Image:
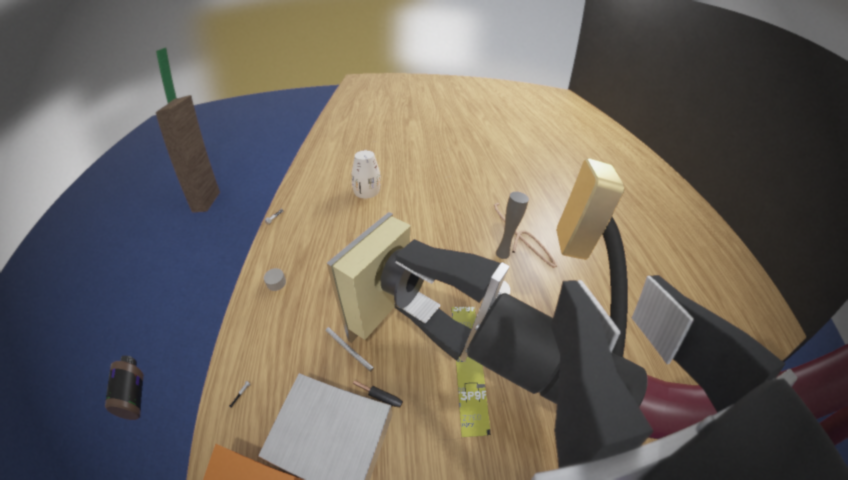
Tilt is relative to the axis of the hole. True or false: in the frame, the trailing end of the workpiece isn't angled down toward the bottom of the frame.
True

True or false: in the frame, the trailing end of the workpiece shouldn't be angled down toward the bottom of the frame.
False

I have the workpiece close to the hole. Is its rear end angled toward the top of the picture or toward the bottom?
Top
